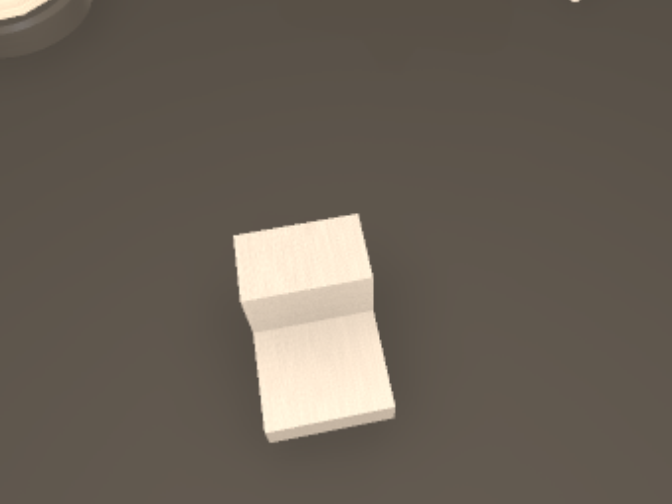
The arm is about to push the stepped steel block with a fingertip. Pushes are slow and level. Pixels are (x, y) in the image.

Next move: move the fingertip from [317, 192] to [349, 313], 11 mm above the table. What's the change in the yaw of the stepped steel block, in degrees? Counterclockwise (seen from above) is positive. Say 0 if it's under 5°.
-36
